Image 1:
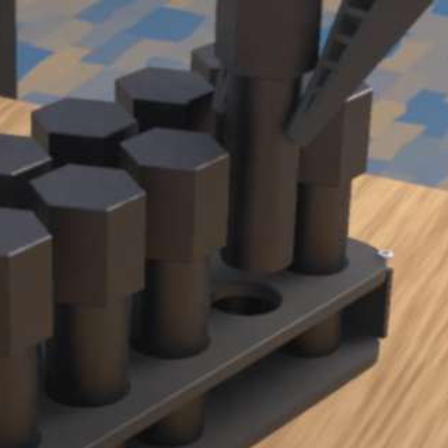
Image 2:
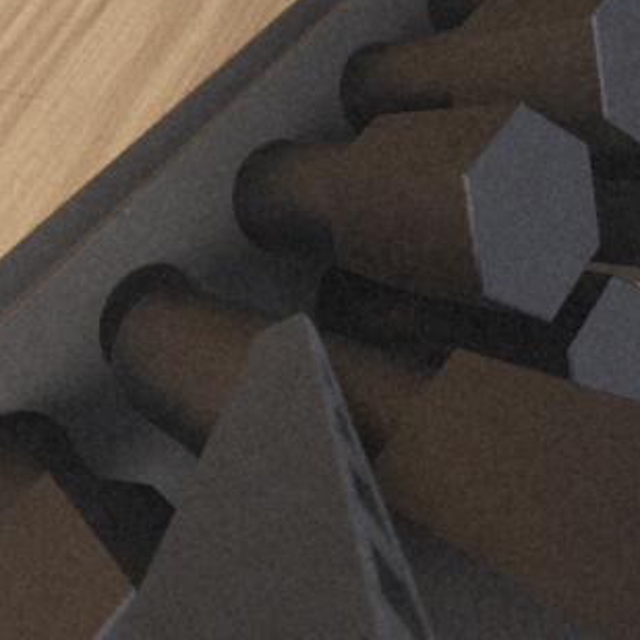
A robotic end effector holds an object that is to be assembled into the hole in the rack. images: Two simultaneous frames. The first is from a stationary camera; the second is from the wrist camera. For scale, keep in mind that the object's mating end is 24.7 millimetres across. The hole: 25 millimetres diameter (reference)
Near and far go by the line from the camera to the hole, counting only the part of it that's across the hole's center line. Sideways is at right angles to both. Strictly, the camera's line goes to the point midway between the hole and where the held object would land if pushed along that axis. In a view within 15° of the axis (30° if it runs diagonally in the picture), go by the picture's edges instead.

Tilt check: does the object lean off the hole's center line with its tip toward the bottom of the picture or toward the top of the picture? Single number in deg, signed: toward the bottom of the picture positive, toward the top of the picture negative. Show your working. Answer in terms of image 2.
Tip at [173, 350]
50 mm back along its center line: [343, 440]
If it were straight, that would be at [343, 440]
The difference has a component of 0.0 px toward the bottom of the picture
At about 8.17 px/mm, that's 0.0 / 8.17 = 0.0 mm
Its rear end leans asin(0.0 / 50) = 0° that way
=> 0

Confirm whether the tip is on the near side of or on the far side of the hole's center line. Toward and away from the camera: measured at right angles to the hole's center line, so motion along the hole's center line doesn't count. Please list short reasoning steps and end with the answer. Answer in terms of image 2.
Image 2: tip at [173, 350], hole at [159, 322]
Image 1: tip at [256, 256], hole at [244, 298]
Let g be the gap along the axis, d the offset away from image 2's camera, and s the offset downward in image 2
s ≈ 3.7 mm
In image 2 it looks 4.6 mm out along the axis: 0.46 g + 0.89 d - 0.02 s = 4.6
In image 1 it looks 14.5 mm out along the axis: 0.89 g + 0.12 d + 0.44 s = 14.5
Solving: g = 14.8 mm, d = -2.4 mm
=> Near side

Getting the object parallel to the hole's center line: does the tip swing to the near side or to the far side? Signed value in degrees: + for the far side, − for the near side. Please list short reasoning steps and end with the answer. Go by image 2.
Tip at [173, 350]
50 mm back along its center line: [343, 440]
If it were straight, that would be at [343, 440]
The difference has a component of 0.0 px to the far side
At about 5.83 px/mm, that's 0.0 / 5.83 = 0.0 mm
Its rear end leans asin(0.0 / 50) = 0° that way
=> 0
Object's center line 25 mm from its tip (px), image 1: [259, 190]
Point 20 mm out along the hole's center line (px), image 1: [246, 246]
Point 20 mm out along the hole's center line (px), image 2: [204, 343]
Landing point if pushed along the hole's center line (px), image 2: [142, 334]
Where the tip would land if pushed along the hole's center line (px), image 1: [254, 294]

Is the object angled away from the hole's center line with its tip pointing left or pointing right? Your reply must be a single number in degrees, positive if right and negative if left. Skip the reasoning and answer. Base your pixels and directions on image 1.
0
